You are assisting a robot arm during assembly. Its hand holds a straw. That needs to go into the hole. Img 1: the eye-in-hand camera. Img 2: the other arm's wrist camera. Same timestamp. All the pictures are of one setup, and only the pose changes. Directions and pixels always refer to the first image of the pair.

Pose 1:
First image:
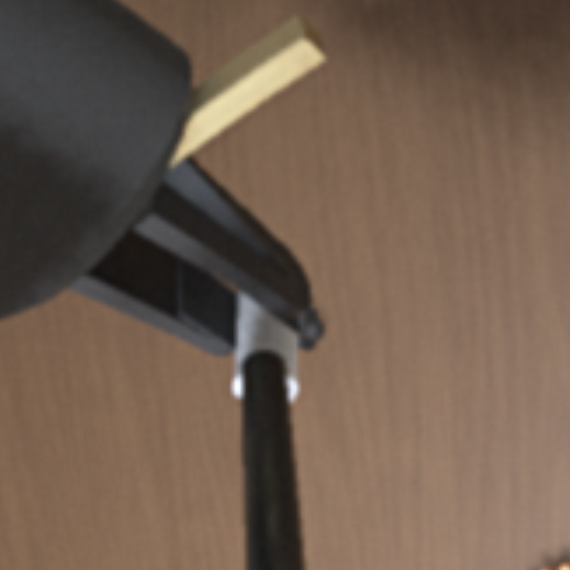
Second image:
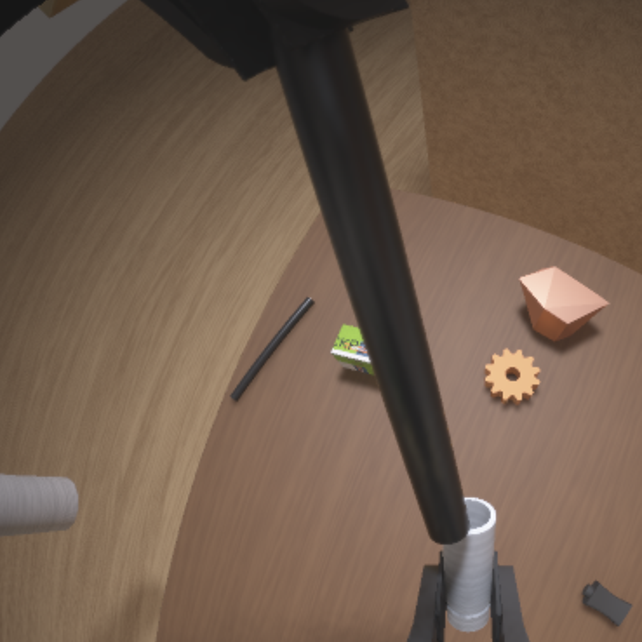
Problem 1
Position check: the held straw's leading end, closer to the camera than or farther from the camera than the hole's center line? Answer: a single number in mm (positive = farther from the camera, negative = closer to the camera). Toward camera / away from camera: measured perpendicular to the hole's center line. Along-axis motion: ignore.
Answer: -7
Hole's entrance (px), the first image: (265, 389)
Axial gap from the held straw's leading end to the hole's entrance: 1 mm

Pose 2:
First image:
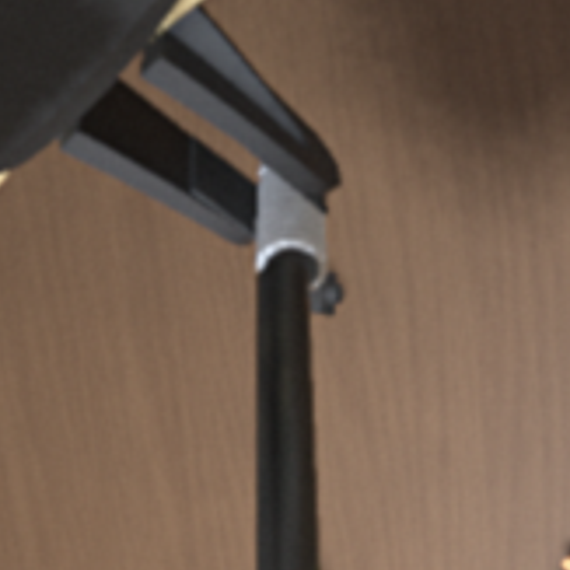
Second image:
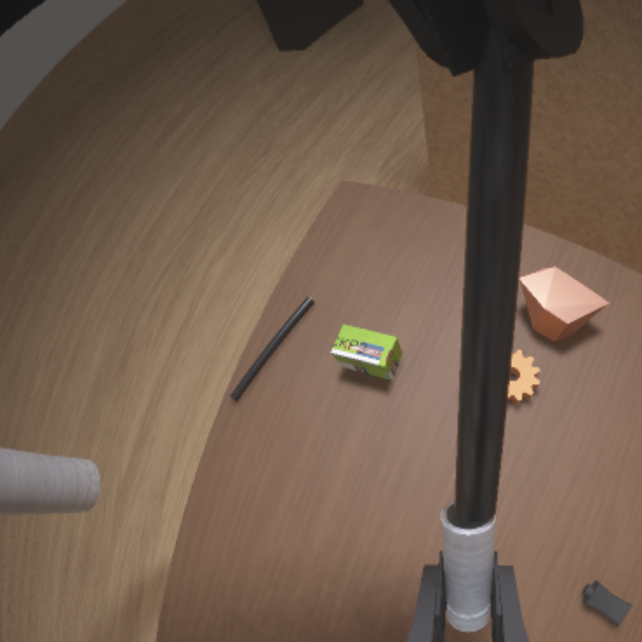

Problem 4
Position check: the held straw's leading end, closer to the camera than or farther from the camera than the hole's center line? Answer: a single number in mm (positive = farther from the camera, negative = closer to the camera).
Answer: 1
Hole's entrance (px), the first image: (291, 269)
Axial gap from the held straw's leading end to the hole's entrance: 2 mm

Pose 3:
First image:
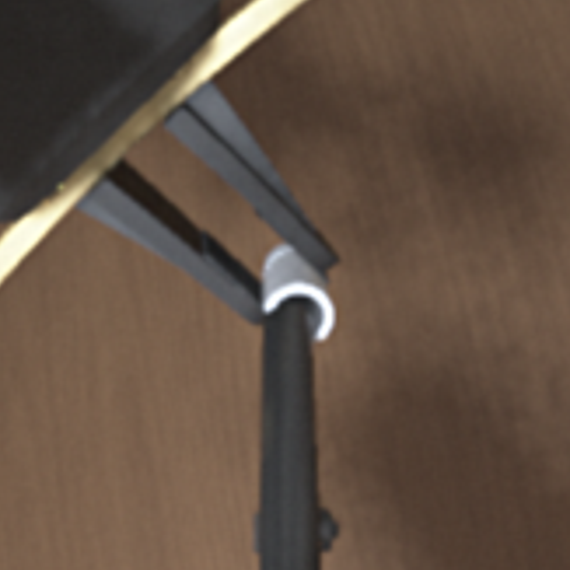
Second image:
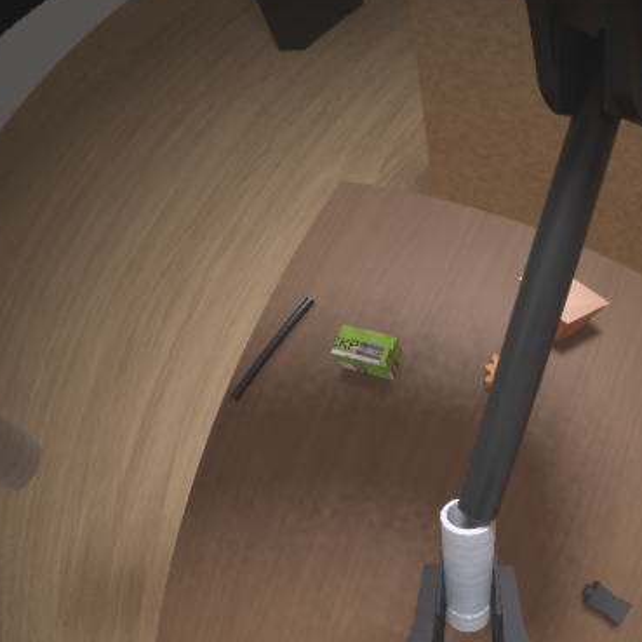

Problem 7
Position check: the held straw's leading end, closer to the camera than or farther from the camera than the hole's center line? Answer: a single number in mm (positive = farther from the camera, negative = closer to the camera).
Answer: 0
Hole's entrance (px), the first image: (298, 316)
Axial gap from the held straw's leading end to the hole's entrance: 2 mm

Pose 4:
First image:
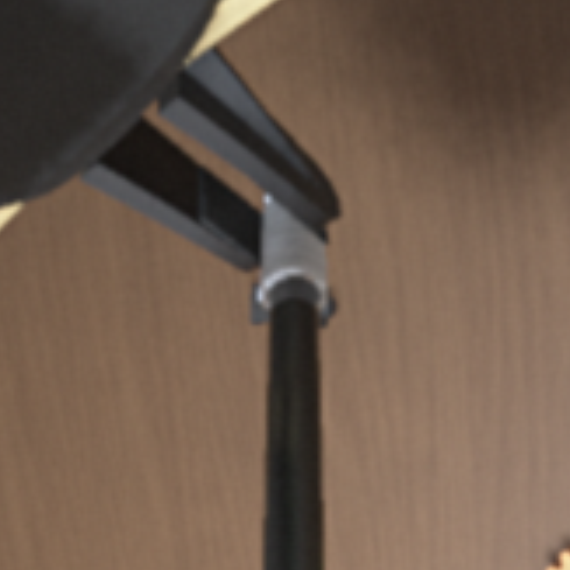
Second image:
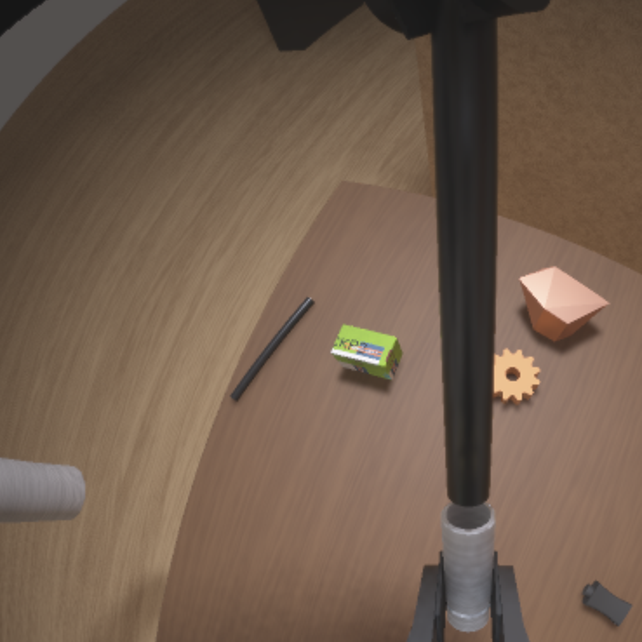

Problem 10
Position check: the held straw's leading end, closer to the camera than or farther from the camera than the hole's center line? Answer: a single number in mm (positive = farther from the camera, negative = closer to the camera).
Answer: 0
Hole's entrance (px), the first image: (294, 296)
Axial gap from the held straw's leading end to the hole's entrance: 6 mm

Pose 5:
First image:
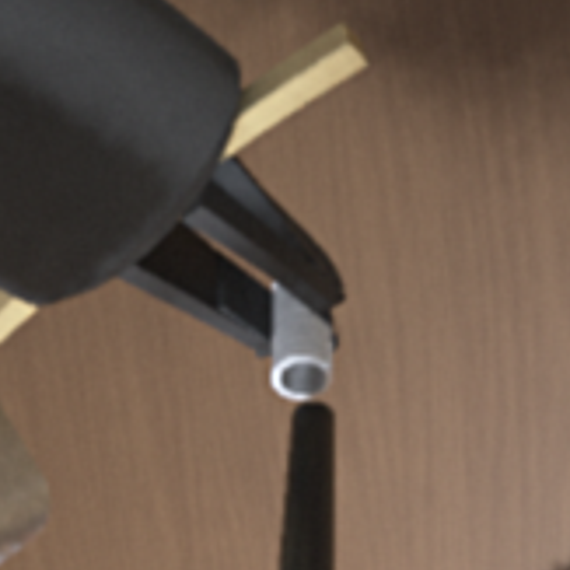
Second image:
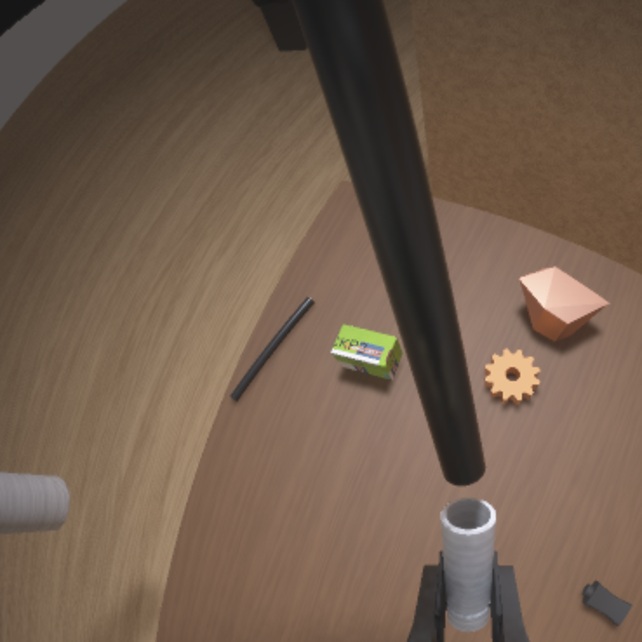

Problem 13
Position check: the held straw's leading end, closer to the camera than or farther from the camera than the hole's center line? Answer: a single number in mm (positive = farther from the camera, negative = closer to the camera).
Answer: 1
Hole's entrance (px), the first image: (302, 379)
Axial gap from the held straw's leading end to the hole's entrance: 11 mm

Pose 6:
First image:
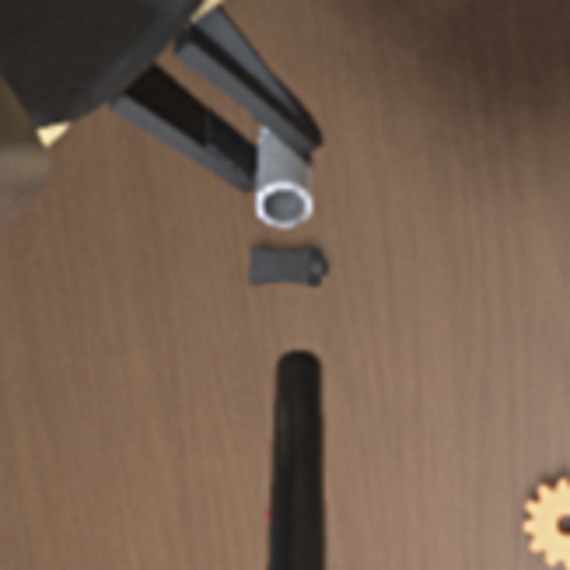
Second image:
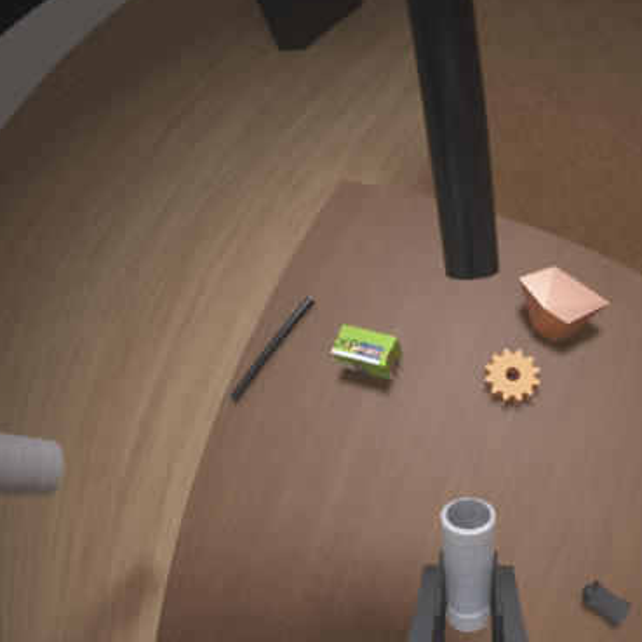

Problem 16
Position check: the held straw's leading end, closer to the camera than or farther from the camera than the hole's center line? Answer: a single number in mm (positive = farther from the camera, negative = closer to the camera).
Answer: 5
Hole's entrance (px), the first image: (283, 206)
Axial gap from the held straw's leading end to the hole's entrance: 53 mm
